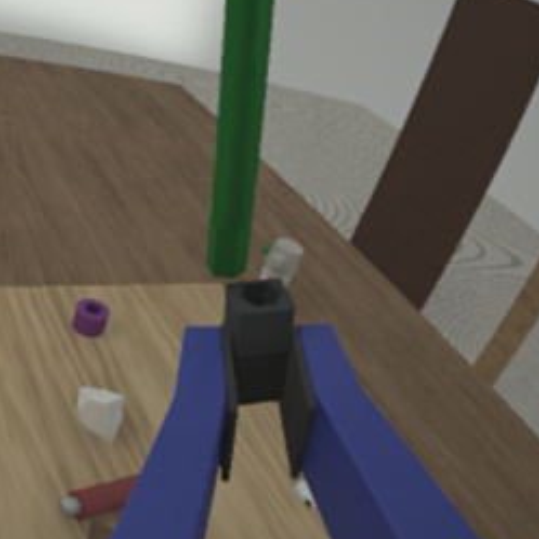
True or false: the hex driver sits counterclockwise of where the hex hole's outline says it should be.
False.
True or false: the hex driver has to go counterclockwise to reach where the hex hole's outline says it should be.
True.
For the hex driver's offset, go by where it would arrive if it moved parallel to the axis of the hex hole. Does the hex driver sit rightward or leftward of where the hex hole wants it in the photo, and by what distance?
Leftward, 6 mm
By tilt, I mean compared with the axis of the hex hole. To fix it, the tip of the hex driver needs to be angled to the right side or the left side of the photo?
It needs to be angled to the right side.
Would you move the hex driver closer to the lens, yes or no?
Yes
